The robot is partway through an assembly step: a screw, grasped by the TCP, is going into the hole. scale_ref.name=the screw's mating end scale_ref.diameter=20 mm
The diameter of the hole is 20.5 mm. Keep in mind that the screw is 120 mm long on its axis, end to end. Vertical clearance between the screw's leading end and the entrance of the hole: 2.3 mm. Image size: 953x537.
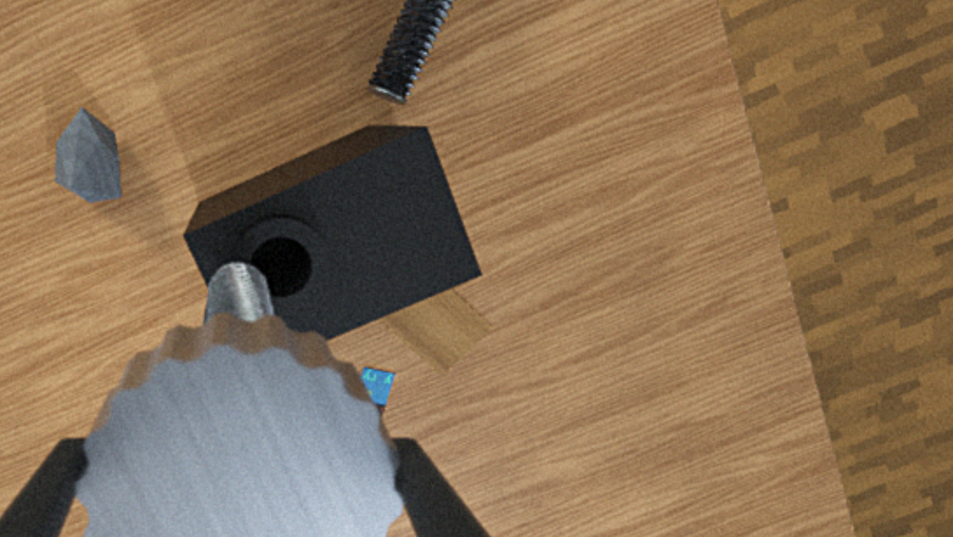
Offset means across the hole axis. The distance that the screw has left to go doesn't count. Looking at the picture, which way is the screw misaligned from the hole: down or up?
Down
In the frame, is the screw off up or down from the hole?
down
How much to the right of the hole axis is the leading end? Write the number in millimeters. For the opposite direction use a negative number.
-14.2
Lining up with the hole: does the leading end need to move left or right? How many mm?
right, 14.2 mm
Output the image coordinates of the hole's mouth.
[281, 267]
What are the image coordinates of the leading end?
[238, 290]
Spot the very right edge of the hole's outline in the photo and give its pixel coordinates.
[312, 267]
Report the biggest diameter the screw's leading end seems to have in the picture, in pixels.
55 px
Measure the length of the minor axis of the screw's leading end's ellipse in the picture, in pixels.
53 px
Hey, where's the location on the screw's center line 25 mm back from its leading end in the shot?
[238, 312]
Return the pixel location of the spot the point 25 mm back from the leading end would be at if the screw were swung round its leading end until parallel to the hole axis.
[238, 312]
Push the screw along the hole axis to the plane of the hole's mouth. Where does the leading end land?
[238, 288]
